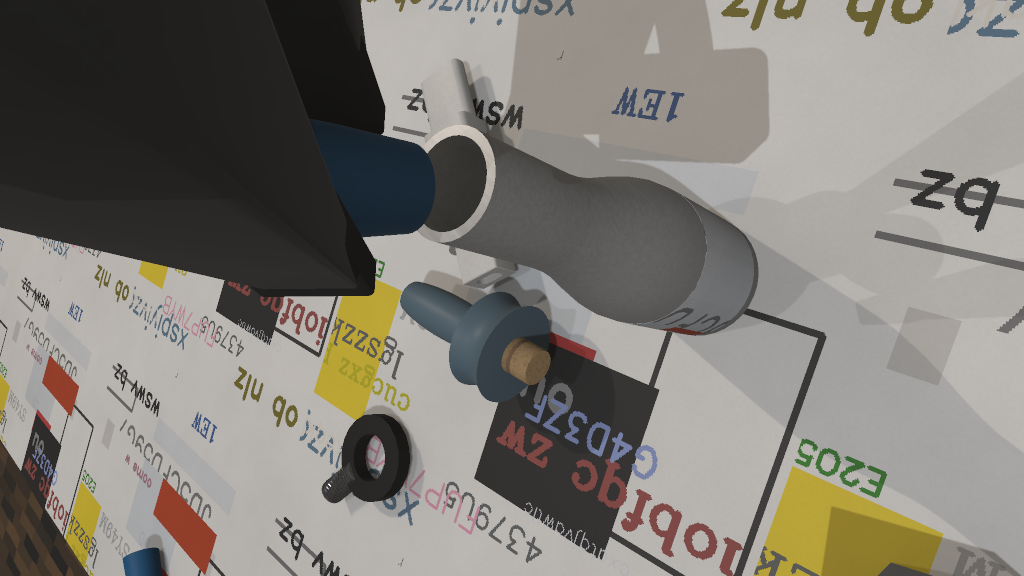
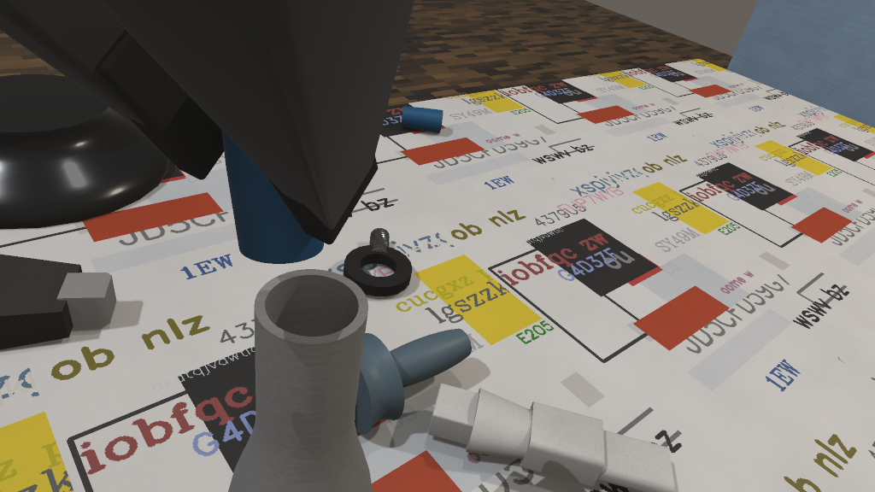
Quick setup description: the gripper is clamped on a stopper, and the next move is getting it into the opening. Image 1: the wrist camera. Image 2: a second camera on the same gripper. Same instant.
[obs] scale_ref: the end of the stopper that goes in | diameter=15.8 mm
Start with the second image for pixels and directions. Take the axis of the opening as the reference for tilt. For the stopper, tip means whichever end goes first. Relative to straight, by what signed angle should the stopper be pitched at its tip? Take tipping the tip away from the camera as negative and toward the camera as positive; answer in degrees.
-11°

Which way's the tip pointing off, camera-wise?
Toward the camera.

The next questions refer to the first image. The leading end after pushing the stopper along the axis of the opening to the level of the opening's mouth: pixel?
(461,207)

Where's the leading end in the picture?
(406,188)

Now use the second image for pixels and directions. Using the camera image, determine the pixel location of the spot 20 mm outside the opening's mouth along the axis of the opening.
(317,211)

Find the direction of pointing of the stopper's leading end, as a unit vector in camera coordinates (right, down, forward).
[-0.08, 0.91, 0.42]

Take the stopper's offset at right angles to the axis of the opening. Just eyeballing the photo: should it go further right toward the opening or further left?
It should go further right.

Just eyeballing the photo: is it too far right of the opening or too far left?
It's too far left.

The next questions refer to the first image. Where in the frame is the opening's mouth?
(448,183)

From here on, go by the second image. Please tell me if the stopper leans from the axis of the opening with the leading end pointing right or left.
right

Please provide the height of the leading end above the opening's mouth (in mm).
12.5

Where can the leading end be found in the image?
(282,245)

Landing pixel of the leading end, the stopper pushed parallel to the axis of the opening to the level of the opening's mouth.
(281,301)

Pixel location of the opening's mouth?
(312,303)

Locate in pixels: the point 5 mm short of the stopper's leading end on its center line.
(281,217)

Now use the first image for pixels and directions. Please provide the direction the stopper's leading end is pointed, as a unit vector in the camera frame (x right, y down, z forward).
[0.69, -0.04, 0.72]

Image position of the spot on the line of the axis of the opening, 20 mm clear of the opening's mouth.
(354,148)
